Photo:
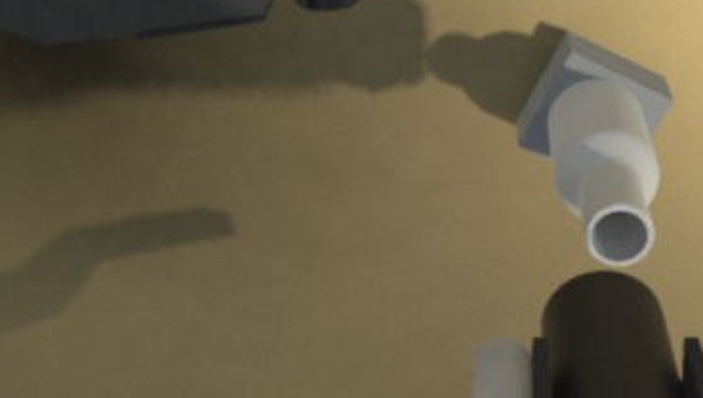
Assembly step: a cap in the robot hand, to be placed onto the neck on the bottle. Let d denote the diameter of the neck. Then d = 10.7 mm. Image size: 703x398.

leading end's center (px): (602, 323)
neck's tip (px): (619, 236)
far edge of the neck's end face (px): (625, 266)
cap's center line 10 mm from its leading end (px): (609, 369)
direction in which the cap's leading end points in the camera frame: [0.00, -0.27, 0.96]
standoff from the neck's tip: 20 mm
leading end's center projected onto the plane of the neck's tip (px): (589, 245)
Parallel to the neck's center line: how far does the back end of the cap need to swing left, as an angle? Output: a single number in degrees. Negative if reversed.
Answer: 0
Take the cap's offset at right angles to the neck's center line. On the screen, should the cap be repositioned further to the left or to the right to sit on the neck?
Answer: It should be repositioned further to the right.
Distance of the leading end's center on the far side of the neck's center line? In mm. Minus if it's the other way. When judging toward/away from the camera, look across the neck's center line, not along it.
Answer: 1
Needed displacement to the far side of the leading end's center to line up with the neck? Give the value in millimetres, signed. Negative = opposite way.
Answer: -1
